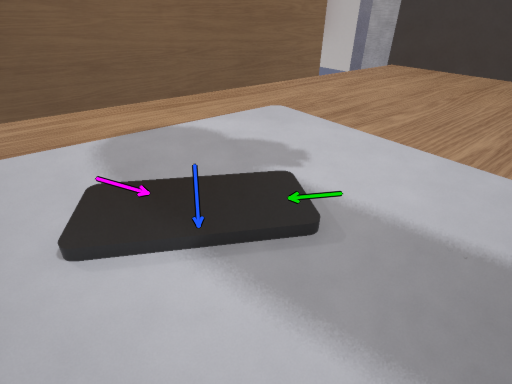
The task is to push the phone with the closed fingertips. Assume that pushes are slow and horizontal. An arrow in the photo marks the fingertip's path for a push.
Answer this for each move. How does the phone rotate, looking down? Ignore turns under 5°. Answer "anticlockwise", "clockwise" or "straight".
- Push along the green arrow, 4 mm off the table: straight
